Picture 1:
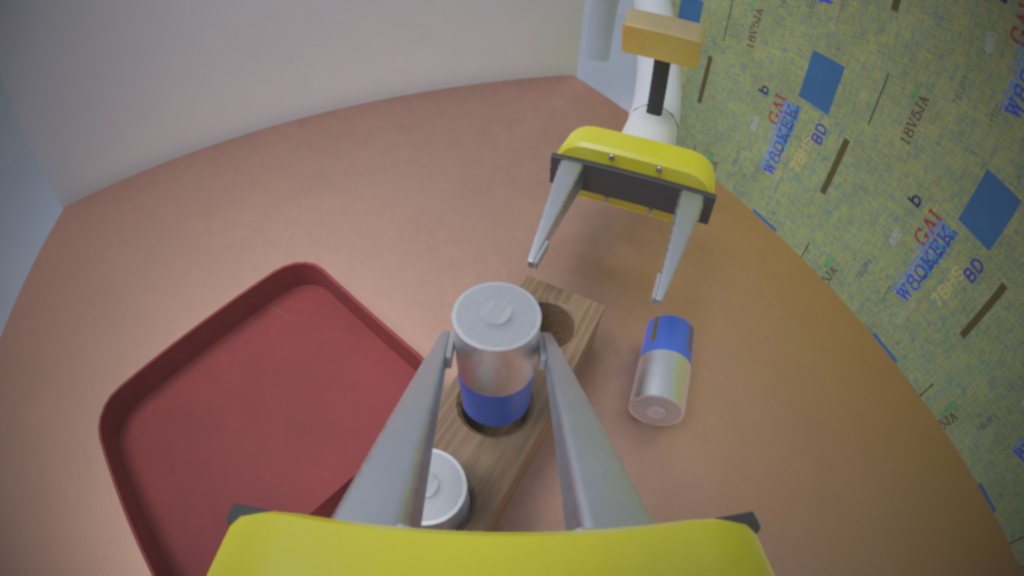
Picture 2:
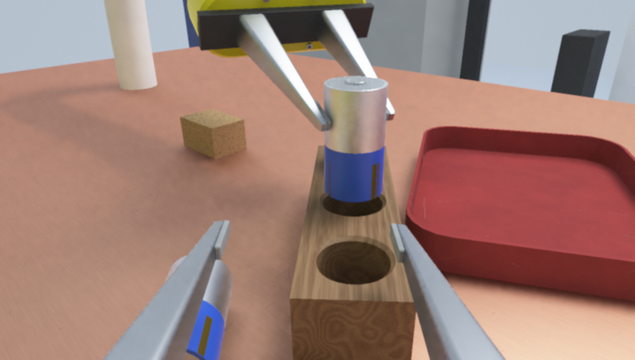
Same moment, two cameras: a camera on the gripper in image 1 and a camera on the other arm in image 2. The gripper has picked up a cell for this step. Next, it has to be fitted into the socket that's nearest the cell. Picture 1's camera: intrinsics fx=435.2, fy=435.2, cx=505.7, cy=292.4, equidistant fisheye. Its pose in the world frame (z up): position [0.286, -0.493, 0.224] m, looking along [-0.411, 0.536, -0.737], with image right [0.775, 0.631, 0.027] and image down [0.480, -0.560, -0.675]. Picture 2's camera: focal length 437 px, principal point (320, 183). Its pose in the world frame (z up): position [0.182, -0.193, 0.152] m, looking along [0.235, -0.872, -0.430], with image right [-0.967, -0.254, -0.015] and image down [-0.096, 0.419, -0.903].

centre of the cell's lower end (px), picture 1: (495, 395)
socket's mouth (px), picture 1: (495, 402)
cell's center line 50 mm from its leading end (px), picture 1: (496, 332)
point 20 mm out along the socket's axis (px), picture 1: (495, 382)
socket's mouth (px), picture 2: (352, 200)
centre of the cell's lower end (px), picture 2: (353, 189)
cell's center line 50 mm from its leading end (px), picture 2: (355, 103)
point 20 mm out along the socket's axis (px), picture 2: (353, 168)
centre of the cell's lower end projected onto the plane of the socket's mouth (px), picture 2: (353, 200)
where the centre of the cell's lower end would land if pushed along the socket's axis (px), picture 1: (495, 402)

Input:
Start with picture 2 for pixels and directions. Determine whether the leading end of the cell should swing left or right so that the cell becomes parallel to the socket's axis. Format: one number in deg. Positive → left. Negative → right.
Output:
0
